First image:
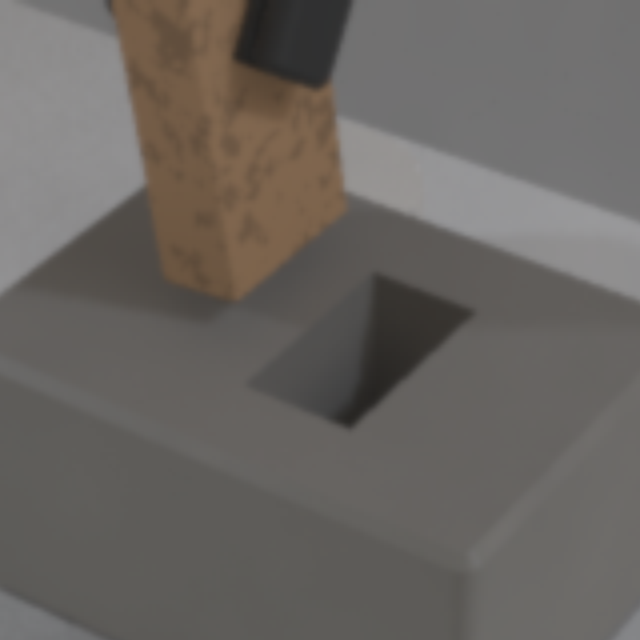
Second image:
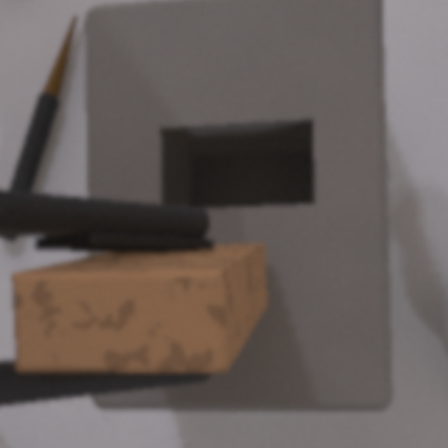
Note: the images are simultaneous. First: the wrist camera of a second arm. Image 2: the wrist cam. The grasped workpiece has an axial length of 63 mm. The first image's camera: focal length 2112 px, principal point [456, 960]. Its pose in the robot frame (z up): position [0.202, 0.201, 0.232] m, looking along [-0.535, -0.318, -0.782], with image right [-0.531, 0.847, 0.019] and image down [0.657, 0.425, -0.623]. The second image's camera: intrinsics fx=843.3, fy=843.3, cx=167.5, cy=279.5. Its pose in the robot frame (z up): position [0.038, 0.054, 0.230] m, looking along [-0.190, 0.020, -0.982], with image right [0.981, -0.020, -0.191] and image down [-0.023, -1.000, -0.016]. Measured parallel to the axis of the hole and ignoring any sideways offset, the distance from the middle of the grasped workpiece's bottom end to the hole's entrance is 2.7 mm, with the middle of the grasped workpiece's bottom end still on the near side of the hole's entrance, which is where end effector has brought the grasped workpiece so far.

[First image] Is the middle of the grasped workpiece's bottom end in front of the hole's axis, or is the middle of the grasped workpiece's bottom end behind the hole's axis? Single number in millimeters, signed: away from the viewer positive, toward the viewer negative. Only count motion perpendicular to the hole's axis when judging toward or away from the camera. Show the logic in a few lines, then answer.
Leading end at [258, 249], hole at [362, 347]
Gap along the axis ≈ 2.7 mm
Pushed straight in, it lands at [259, 268]
Its miss has a component of 81.4 px away from the viewer
Scale that way ≈ 4.75 px/mm
Offset = 81.4 / 4.75 = 17.1 mm
Final answer: 17.1
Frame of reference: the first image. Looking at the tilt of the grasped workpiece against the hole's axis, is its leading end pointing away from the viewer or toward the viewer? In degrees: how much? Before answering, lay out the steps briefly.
If it were straight, the grasped workpiece would be seen about 57° from end-on
It's seen about 61° from end-on
Its top leans 61 - 57 = 4° away from the viewer, so its leading end points toward the viewer
Final answer: toward, 4 deg
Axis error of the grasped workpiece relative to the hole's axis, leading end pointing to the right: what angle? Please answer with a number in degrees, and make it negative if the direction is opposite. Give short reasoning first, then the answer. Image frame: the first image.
Leading end at [258, 249]
20 mm back along its center line: [234, 95]
If it were straight, that would be at [248, 99]
The difference has a component of 14.4 px to the left
At about 8.48 px/mm, that's 14.4 / 8.48 = 1.7 mm
Its top leans asin(1.7 / 20) = 5° that way, so its leading end points to the right
Final answer: 5
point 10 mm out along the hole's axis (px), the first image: [361, 275]
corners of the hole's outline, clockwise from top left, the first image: [243, 385], [373, 271], [477, 311], [350, 430]
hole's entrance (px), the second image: [236, 165]
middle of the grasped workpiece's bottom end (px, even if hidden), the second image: [200, 275]
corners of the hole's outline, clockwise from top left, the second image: [160, 127], [313, 118], [315, 204], [161, 210]
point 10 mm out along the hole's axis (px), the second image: [229, 156]
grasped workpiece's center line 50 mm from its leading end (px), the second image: [140, 308]
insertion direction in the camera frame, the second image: [0.19, 0.02, 0.98]
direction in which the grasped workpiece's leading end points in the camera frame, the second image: [0.19, -0.09, 0.98]
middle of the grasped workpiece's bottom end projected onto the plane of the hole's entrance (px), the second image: [202, 275]
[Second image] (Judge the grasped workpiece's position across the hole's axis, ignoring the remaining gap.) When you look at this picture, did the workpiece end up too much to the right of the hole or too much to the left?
left
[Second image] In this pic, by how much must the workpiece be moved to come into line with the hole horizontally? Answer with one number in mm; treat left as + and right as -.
-6.2 mm
